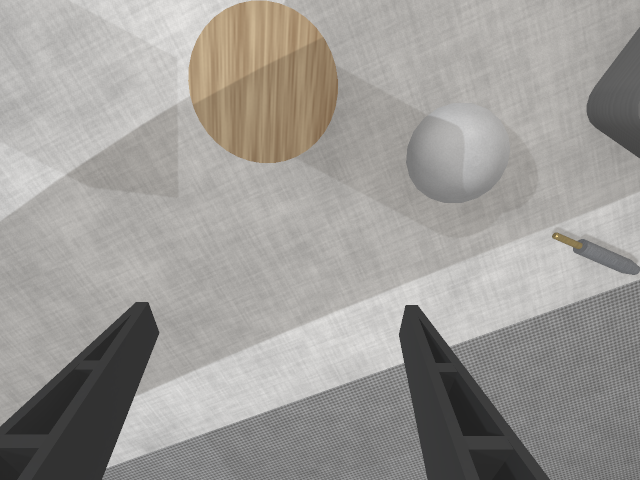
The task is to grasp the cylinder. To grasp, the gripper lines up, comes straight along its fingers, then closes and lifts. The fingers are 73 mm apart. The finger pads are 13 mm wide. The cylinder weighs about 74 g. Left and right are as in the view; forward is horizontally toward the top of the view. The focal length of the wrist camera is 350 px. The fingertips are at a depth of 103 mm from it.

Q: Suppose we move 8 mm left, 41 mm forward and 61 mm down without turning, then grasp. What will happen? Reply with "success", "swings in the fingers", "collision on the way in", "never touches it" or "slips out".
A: slips out
